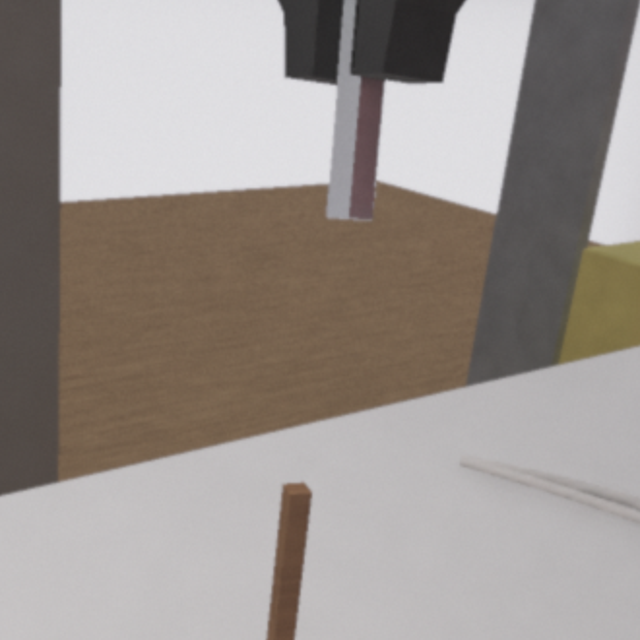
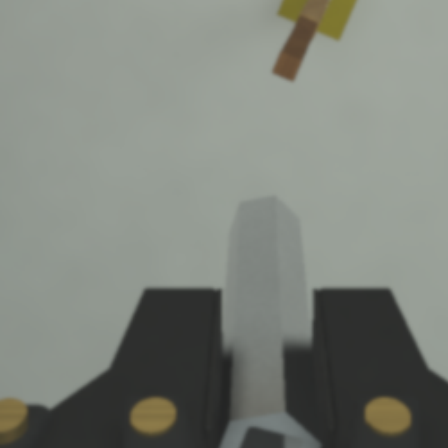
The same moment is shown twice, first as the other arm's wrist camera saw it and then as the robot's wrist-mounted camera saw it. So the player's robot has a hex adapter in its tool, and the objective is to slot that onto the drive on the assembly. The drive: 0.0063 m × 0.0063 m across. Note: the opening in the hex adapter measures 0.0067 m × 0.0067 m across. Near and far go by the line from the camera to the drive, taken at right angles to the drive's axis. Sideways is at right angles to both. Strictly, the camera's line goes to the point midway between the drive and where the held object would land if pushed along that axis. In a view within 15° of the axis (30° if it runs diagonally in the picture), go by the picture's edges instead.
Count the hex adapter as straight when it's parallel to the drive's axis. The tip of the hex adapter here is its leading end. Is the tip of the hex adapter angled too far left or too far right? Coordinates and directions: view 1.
Too far right
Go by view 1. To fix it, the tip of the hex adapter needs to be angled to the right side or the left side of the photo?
It needs to be angled to the left side.
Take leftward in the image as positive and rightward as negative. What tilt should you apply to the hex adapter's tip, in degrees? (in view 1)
2°
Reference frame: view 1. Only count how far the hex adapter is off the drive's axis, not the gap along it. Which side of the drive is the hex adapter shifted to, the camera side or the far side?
The far side, 11 mm.
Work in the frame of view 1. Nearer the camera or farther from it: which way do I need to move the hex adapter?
Nearer the camera.
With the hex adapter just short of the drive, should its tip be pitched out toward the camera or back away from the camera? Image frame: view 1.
Back away from the camera
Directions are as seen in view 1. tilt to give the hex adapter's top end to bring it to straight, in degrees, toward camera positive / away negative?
+11°
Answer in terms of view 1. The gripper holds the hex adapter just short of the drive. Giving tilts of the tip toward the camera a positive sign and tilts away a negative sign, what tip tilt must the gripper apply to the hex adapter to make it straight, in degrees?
-11°
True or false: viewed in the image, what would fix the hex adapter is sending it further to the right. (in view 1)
False
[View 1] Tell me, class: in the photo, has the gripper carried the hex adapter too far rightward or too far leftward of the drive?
It has carried it too far rightward.
